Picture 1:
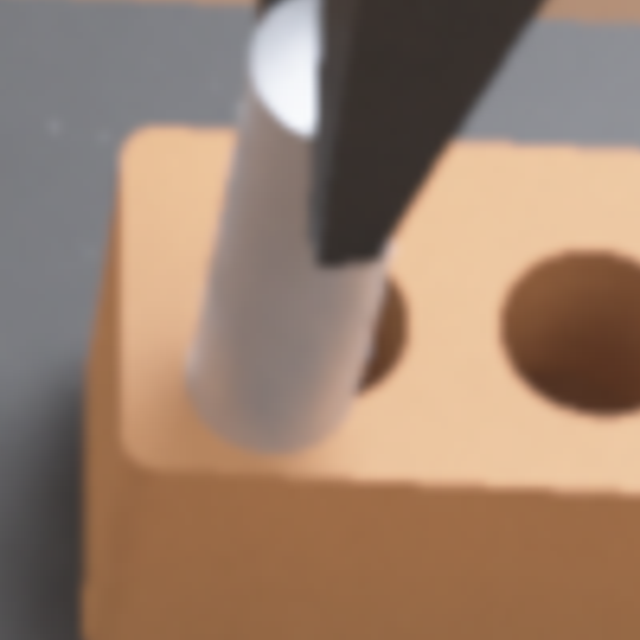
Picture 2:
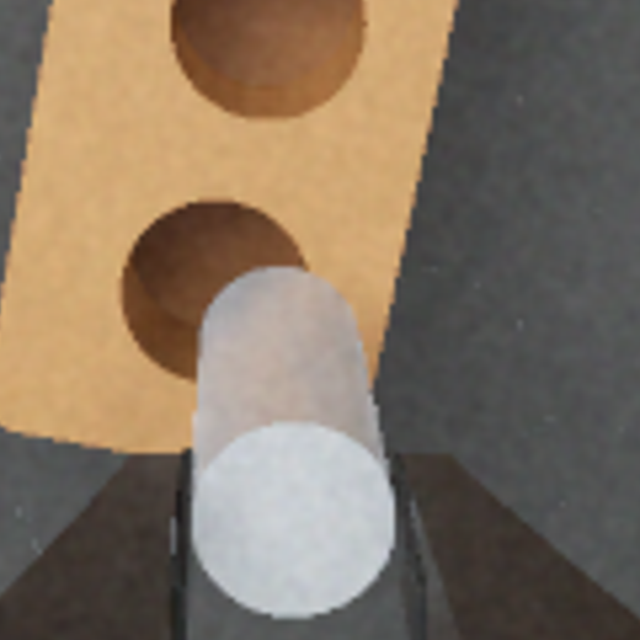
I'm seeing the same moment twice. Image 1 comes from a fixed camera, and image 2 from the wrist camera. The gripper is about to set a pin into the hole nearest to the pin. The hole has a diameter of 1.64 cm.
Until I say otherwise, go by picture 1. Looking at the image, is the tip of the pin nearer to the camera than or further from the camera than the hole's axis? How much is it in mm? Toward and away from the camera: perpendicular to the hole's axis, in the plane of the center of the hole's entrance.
nearer, 7 mm
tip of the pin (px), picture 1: [270, 381]
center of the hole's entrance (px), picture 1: [311, 318]
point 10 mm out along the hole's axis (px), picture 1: [327, 252]
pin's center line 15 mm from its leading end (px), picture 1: [294, 281]
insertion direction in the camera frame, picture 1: [-0.05, 0.43, 0.90]
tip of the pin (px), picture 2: [279, 344]
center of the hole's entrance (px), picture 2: [215, 293]
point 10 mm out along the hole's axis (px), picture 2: [214, 323]
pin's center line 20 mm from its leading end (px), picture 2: [285, 412]
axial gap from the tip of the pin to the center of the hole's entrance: 0 mm
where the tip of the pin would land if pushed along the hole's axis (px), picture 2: [279, 344]
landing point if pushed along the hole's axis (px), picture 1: [270, 382]
